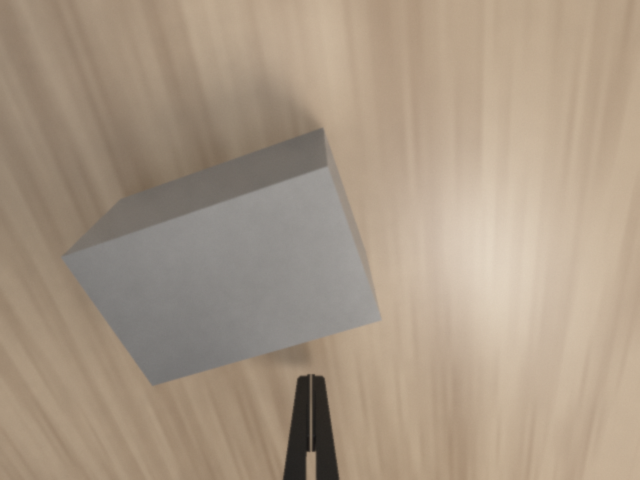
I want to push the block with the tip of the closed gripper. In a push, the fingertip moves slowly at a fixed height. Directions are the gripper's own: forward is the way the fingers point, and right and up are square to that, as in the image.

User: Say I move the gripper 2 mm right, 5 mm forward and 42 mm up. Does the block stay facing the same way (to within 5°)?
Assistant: No.
